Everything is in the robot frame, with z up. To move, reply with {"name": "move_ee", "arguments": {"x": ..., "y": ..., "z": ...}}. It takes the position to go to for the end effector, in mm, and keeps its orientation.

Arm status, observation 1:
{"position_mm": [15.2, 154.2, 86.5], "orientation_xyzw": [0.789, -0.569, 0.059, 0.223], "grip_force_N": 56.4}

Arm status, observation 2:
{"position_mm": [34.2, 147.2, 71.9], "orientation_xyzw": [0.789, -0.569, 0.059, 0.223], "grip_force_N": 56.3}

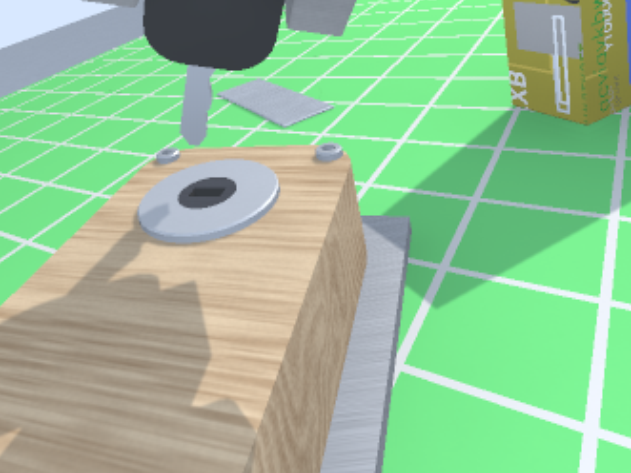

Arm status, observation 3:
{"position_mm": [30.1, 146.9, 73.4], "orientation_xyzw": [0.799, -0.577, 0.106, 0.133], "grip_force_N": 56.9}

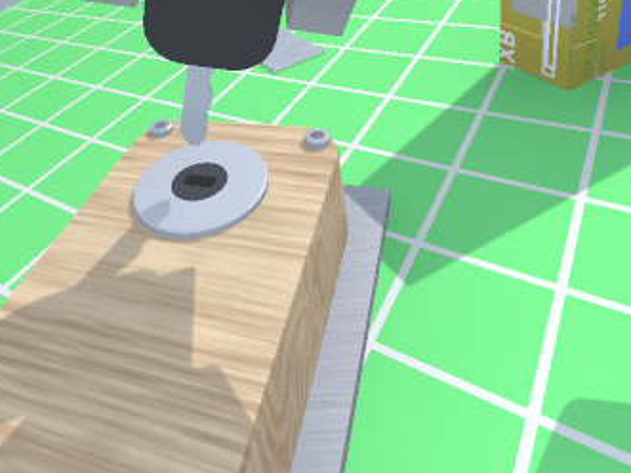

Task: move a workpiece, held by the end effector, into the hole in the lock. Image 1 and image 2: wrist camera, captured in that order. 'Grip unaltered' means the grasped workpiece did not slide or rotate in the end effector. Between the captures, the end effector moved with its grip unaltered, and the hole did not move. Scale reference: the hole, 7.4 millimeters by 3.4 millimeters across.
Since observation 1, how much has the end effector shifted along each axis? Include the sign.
[14.9, -7.3, -13.1]
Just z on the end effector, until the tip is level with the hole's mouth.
{"name": "move_ee", "arguments": {"x": 30.1, "y": 146.9, "z": 63.7}}
